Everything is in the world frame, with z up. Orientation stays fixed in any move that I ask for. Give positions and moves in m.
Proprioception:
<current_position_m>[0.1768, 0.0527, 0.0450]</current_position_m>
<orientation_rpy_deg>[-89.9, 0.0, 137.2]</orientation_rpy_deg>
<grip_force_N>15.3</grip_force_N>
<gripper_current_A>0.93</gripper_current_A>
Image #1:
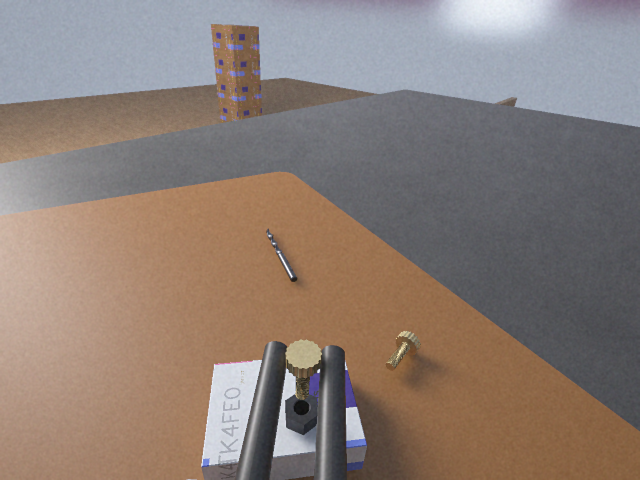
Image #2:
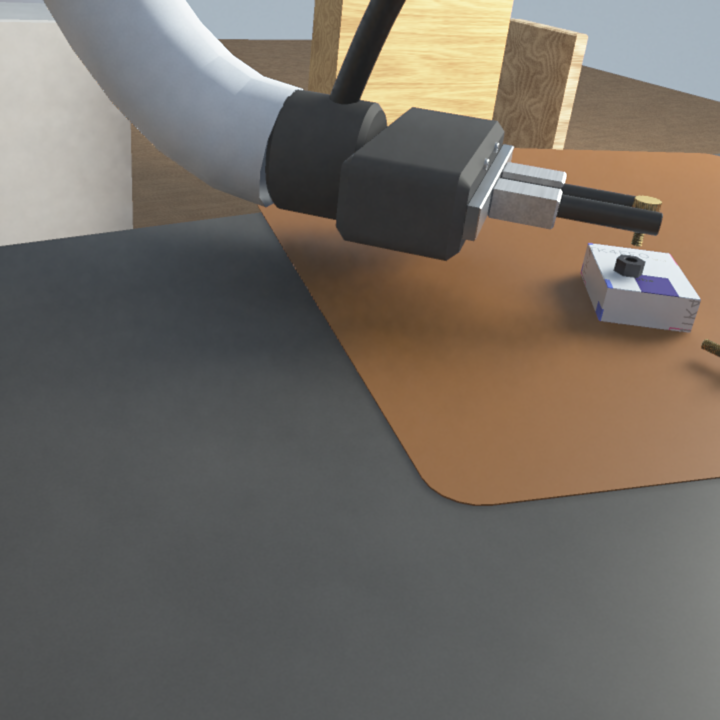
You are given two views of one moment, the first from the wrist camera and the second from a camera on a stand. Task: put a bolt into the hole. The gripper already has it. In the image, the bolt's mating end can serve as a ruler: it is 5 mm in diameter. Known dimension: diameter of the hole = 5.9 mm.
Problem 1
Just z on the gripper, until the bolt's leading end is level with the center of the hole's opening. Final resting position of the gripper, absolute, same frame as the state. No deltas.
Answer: [0.1768, 0.0527, 0.0375]
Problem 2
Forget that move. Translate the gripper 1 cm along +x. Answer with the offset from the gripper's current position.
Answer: [0.0100, 0.0000, 0.0000]
